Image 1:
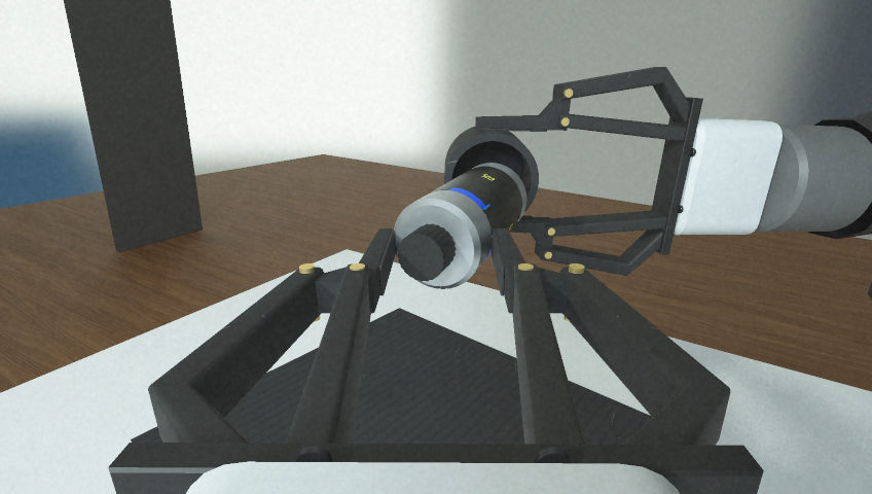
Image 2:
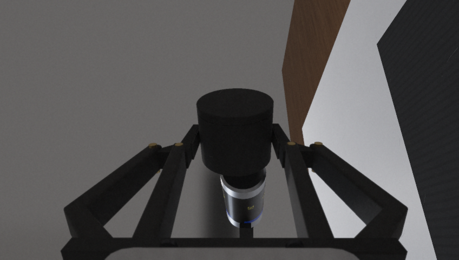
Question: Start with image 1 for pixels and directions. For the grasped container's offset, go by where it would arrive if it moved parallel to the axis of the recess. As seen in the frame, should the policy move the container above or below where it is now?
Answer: Above
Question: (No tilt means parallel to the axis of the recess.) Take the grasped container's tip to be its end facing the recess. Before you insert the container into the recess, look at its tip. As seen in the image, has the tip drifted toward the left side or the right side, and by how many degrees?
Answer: The right side, 21 degrees
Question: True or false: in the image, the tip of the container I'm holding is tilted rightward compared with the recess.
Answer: True
